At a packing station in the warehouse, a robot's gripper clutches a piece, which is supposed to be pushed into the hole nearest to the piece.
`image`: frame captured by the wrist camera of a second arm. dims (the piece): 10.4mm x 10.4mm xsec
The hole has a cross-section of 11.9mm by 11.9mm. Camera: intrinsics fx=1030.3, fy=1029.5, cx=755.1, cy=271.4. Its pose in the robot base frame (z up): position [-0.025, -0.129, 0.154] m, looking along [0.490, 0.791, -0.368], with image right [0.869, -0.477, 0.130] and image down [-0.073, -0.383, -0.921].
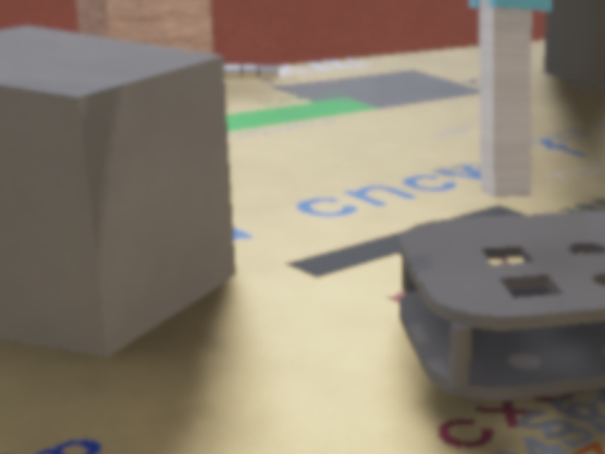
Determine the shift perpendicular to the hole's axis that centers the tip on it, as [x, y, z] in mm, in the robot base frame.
[0.6, -1.8, 0.0]
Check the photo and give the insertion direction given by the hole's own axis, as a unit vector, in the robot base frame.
[0.00, 0.00, -1.00]
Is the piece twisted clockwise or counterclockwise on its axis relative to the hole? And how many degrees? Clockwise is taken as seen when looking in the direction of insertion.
Can't tell exactly from this view: probably between 3° clockwise and 27° counterclockwise. I'd look again from closer, or from another side.
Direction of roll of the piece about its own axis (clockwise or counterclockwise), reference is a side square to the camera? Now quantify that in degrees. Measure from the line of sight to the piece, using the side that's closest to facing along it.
Unclear from this view: probably between 8° counterclockwise and 37° counterclockwise. A closer look or another angle would help.
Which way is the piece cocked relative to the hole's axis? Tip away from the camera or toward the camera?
toward
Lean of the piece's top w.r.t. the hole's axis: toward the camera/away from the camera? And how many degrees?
away, 10°
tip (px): (505, 194)
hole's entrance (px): (507, 254)
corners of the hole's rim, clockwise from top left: (480, 248), (521, 245), (534, 261), (491, 264)
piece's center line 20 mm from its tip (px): (505, 121)
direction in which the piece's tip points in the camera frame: [-0.05, 0.97, 0.22]
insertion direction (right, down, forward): [-0.13, 0.92, 0.37]
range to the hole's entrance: 29.7 cm
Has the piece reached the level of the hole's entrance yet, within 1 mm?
no
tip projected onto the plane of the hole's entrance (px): (503, 252)
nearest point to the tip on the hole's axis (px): (509, 196)
